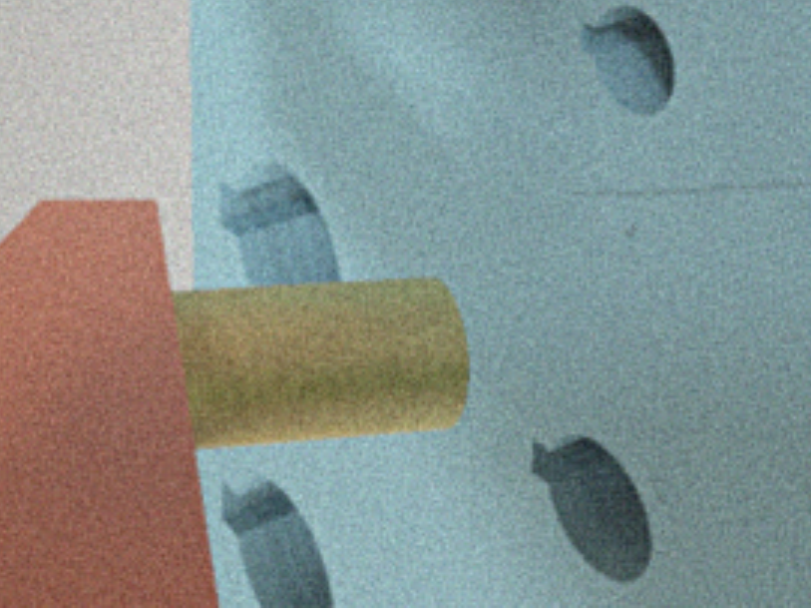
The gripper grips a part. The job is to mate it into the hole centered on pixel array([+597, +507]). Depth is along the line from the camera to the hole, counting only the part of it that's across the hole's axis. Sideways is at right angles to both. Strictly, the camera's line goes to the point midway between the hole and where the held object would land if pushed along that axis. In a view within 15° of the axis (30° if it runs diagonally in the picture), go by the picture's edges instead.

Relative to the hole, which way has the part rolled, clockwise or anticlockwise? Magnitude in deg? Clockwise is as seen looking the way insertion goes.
0°

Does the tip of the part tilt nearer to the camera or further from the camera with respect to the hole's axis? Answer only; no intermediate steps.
Nearer

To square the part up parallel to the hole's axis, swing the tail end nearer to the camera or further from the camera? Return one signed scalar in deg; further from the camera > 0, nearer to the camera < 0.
-7

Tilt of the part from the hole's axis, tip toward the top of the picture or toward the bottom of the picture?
Down

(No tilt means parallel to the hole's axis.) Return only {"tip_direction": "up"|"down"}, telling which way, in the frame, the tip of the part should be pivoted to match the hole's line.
{"tip_direction": "up"}

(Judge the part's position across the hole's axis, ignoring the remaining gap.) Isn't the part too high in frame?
Yes

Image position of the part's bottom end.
(439, 351)

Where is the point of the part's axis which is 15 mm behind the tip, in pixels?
(258, 364)

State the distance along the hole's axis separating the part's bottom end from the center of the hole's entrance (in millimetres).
11

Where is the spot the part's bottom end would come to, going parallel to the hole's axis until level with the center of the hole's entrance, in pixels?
(541, 311)

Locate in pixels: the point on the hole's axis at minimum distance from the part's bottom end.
(496, 556)
